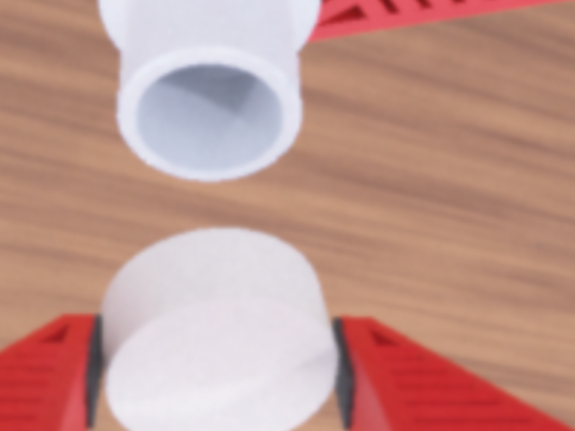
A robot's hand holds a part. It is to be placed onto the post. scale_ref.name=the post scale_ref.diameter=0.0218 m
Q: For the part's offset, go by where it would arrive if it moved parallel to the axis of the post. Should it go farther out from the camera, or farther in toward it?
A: Farther in toward the camera, 18.7 mm.

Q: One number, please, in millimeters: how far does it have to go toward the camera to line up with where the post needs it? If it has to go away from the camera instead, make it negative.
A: +18.7 mm

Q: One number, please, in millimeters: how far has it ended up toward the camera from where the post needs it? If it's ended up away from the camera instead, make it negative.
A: -18.7 mm

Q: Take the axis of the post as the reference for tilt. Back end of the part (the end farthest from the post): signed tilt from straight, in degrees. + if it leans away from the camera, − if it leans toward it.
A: -8°

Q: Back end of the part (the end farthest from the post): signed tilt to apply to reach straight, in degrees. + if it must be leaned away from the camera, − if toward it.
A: 8°

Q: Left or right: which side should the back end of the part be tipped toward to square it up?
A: Left

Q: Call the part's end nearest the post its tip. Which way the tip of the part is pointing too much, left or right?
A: It points too much to the left.
